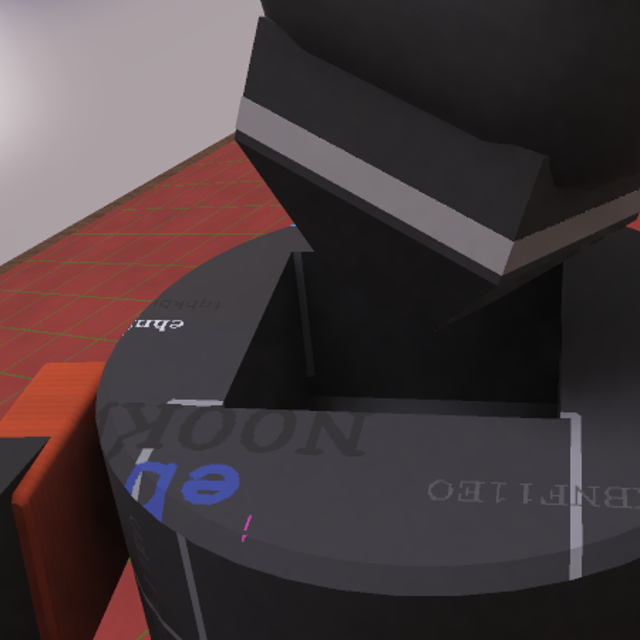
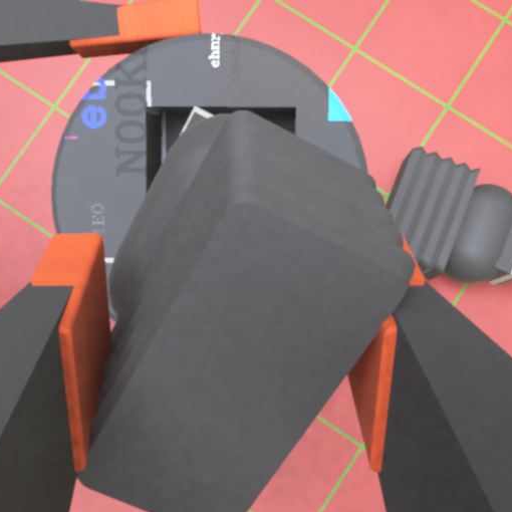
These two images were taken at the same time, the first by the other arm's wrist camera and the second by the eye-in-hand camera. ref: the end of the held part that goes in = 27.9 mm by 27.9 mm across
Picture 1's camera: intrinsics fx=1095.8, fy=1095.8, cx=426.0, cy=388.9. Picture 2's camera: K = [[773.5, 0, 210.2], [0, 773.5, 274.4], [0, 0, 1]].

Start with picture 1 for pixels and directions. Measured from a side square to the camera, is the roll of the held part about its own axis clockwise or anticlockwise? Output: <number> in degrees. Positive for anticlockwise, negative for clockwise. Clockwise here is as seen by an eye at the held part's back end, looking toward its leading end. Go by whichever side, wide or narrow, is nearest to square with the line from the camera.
-27
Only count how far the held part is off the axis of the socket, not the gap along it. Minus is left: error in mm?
0.6 mm
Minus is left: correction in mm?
-0.6 mm
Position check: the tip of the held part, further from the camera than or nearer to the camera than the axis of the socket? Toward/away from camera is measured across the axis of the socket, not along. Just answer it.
further
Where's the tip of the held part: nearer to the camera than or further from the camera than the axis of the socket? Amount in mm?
further, 1.9 mm
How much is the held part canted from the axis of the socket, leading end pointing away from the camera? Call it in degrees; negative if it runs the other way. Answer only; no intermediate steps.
-2
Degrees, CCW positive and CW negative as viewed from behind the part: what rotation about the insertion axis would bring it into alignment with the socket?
28°
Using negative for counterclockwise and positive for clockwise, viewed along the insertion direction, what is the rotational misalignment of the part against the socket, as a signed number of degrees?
+28°
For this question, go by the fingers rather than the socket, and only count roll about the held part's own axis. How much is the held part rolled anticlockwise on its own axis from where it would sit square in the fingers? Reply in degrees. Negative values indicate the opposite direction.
-28
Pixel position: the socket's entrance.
(408, 324)
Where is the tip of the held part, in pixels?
(413, 290)
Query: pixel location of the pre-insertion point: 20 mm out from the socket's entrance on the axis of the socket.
(397, 127)
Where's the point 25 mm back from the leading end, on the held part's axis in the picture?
(492, 39)
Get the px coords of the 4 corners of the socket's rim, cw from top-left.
(291, 251), (563, 256), (560, 419), (220, 407)
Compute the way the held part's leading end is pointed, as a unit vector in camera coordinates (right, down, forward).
[-0.28, 0.82, 0.51]
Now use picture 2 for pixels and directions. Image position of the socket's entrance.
(219, 182)
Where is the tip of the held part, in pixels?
(228, 185)
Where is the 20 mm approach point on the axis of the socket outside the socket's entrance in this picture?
(209, 187)
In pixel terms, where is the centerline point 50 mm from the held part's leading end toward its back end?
(229, 312)
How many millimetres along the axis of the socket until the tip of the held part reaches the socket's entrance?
2.7 mm
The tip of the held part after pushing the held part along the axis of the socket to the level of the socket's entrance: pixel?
(229, 184)
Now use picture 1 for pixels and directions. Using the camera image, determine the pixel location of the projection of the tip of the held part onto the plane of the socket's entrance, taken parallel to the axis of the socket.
(414, 314)
